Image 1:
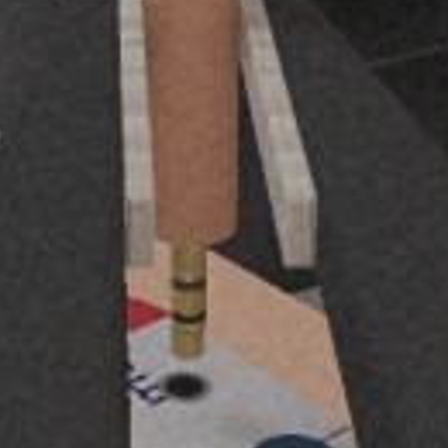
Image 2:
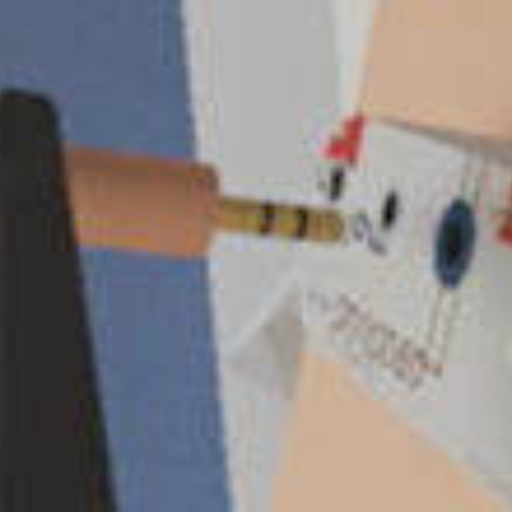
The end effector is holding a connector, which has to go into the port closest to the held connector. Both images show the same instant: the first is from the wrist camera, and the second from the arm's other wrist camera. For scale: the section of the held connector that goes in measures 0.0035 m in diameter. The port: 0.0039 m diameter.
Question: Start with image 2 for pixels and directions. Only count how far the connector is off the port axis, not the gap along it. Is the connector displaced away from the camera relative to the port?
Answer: No
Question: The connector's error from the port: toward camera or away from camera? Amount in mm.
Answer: Toward camera, 2.5 mm.
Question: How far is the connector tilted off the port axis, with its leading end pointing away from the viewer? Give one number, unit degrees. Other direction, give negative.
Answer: 1
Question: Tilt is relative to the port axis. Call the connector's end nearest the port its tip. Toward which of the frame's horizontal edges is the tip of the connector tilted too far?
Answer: Toward the top edge
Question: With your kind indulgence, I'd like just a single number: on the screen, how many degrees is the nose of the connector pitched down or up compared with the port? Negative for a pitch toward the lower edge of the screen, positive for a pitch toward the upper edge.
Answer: +2°
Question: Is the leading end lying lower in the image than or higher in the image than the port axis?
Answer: lower
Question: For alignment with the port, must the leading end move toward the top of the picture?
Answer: yes
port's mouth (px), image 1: (184,386)
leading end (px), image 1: (187,353)
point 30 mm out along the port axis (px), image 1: (186,103)
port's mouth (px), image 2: (390,210)
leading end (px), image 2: (341,228)
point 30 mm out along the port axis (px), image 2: (98,164)
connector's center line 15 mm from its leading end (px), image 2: (194,209)
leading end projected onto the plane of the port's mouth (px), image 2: (396,236)
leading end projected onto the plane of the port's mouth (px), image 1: (187,407)
